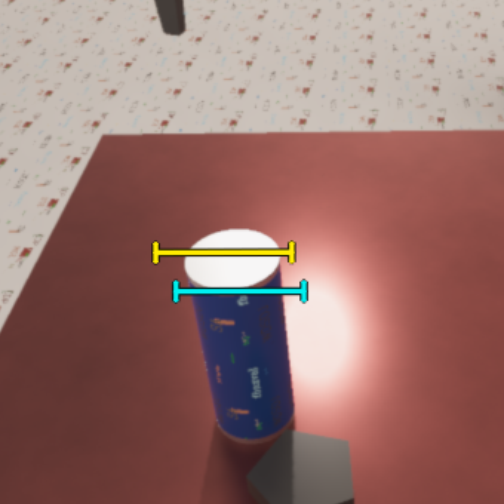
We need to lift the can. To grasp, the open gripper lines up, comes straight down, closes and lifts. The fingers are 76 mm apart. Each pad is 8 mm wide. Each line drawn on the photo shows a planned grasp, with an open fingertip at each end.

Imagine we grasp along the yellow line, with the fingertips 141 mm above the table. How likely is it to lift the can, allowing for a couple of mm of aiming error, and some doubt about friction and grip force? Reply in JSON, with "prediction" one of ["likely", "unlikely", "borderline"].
{"prediction": "unlikely"}
